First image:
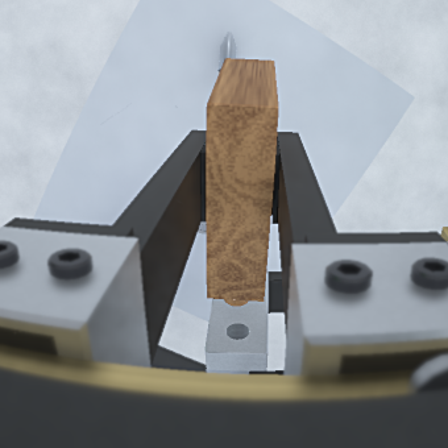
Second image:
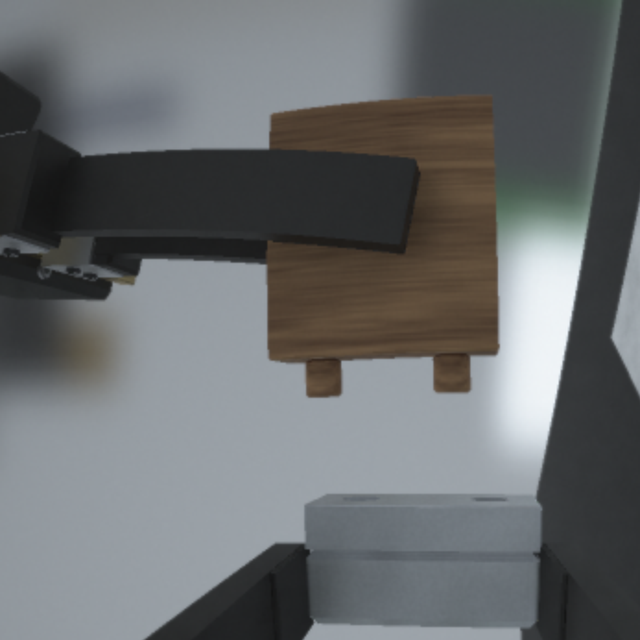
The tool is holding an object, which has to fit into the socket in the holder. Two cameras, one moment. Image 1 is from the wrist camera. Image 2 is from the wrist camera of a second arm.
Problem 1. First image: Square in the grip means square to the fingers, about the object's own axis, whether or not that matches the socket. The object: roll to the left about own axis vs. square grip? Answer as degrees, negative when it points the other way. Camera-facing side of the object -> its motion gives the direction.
0
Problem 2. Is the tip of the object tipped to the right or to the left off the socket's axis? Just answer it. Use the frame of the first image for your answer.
left
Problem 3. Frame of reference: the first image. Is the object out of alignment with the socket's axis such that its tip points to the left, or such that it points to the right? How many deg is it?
left, 2°
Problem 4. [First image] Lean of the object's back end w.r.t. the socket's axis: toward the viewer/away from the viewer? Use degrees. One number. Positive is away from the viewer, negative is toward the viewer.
-1
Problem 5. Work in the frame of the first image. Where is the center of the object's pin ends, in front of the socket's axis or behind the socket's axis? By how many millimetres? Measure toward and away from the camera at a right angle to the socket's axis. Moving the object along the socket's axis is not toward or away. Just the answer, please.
in front, 7.4 mm
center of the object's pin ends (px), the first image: (238, 271)
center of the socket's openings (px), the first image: (239, 305)
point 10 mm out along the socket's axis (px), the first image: (239, 283)
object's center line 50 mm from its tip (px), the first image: (245, 115)
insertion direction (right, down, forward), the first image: [-0.01, 0.93, 0.36]
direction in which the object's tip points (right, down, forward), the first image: [-0.04, 0.92, 0.38]
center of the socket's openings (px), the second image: (424, 498)
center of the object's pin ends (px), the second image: (387, 394)
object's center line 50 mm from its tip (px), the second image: (384, 155)
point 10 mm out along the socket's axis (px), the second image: (424, 448)
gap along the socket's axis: 20.8 mm
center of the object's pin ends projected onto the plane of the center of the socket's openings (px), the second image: (388, 498)
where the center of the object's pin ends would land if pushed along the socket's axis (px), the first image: (239, 319)
